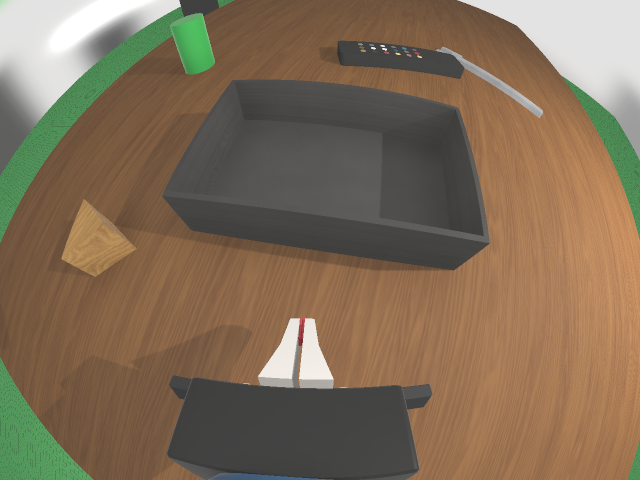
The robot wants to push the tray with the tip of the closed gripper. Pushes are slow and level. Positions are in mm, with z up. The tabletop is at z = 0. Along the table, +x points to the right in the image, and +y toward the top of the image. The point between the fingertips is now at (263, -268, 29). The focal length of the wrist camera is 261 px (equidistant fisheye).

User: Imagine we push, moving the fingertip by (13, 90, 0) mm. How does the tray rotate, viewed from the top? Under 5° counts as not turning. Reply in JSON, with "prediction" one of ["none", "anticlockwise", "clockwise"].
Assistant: {"prediction": "none"}

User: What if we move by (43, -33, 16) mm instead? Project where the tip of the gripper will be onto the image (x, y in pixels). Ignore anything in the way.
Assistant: (393, 385)

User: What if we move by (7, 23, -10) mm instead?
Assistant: (316, 285)

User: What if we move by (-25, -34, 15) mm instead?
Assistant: (245, 386)
